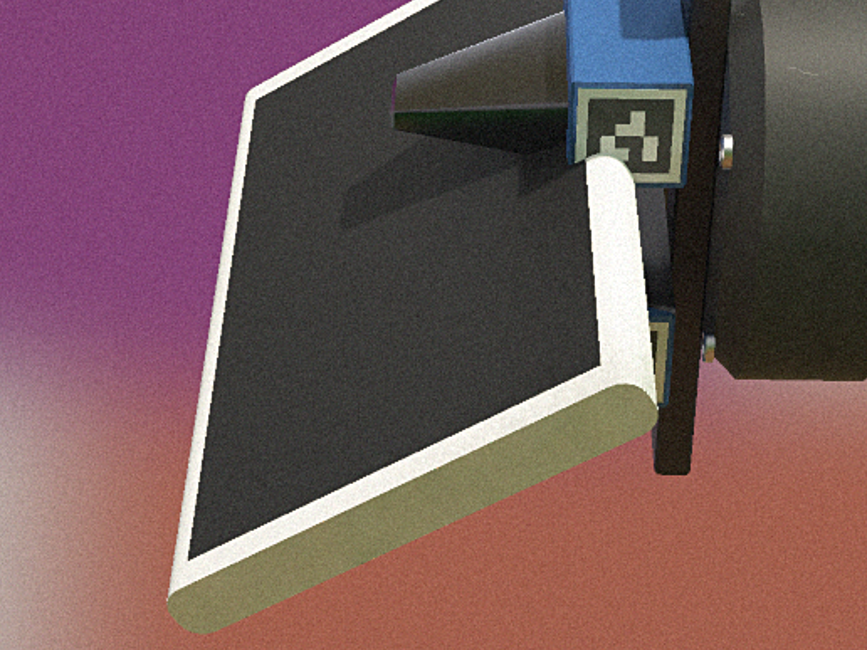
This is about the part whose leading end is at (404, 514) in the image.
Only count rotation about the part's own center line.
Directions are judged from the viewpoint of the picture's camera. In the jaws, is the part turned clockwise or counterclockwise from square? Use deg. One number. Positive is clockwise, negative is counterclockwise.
-31.6
